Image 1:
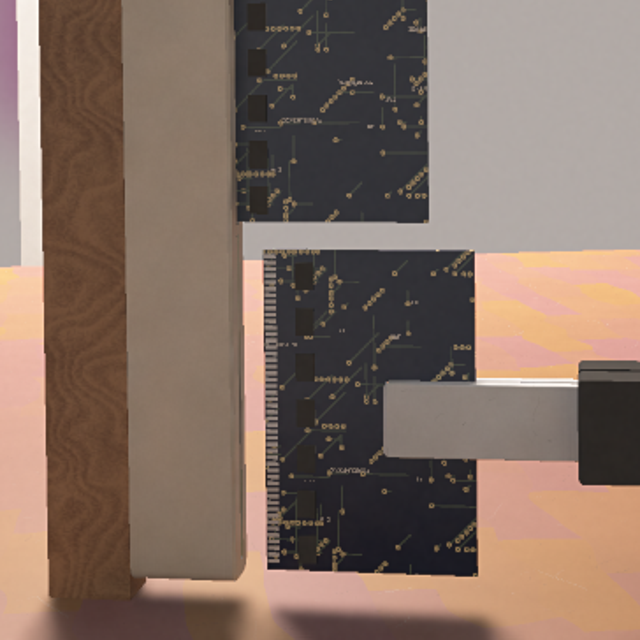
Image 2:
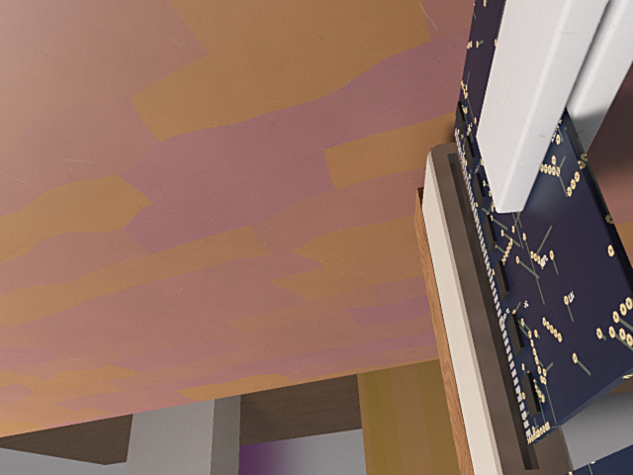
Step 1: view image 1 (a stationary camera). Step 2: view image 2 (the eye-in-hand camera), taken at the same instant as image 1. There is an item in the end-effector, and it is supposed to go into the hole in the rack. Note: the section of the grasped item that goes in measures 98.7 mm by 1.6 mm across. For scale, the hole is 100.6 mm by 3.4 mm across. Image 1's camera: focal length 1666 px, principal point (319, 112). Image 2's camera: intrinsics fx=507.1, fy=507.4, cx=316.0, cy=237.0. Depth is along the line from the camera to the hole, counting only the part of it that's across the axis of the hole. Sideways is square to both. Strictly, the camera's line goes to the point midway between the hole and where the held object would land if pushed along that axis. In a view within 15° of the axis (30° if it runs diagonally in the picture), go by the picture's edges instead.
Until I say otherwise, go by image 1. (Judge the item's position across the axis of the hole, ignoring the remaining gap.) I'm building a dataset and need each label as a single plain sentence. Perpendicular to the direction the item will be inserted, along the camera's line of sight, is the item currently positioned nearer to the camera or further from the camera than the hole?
It is positioned further from the camera.
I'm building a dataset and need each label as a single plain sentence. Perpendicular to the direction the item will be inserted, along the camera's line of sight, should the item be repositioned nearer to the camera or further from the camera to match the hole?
It should be repositioned nearer to the camera.
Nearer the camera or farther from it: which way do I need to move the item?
Nearer the camera.
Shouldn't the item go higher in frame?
Yes
